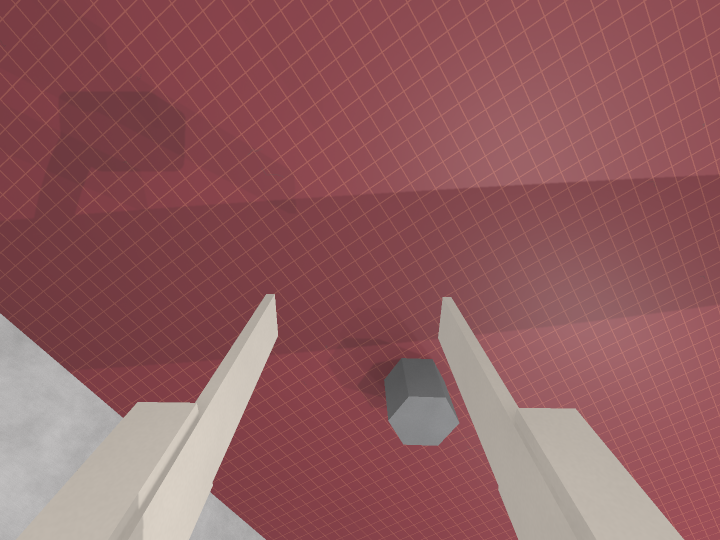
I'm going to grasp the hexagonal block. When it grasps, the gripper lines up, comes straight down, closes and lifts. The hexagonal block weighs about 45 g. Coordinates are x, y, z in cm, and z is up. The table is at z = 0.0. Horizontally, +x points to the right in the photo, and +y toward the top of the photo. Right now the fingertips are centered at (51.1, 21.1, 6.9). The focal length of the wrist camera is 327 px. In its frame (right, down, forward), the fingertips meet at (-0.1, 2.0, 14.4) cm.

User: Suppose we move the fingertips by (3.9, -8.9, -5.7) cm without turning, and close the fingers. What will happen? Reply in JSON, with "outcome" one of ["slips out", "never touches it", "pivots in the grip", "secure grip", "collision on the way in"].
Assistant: {"outcome": "secure grip"}
